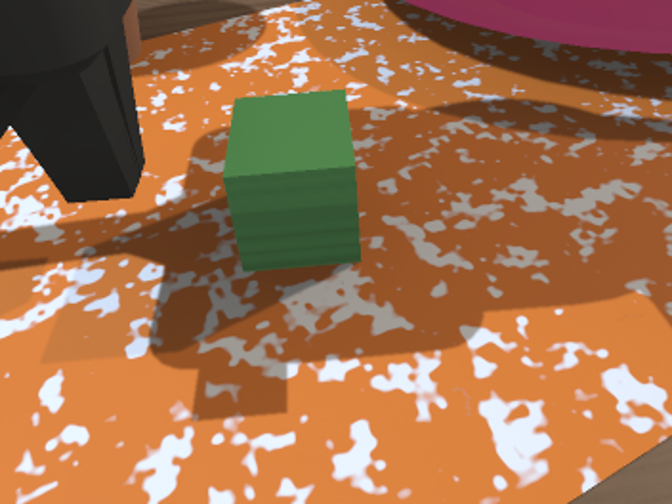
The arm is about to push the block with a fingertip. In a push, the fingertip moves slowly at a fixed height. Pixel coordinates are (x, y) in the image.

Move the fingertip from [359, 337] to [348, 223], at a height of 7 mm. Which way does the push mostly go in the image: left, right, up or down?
up

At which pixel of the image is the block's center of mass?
[296, 177]

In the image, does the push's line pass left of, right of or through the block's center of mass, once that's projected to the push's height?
Right of it

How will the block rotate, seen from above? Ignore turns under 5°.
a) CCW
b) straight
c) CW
a
